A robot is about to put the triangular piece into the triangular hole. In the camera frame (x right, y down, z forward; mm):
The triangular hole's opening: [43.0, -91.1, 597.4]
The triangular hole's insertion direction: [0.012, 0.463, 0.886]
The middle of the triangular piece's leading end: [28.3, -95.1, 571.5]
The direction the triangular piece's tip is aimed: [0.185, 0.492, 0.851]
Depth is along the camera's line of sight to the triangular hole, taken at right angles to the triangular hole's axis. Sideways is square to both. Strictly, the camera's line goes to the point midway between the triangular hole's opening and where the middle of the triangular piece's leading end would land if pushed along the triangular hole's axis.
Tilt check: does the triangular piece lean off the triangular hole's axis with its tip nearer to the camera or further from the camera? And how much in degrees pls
Nearer, 1.6 degrees
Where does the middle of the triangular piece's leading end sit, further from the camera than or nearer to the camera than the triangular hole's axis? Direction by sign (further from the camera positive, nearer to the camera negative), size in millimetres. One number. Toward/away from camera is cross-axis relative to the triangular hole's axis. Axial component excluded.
-9.6
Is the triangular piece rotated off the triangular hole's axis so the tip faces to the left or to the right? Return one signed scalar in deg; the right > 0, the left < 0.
10.1
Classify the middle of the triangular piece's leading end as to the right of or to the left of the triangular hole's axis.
Left
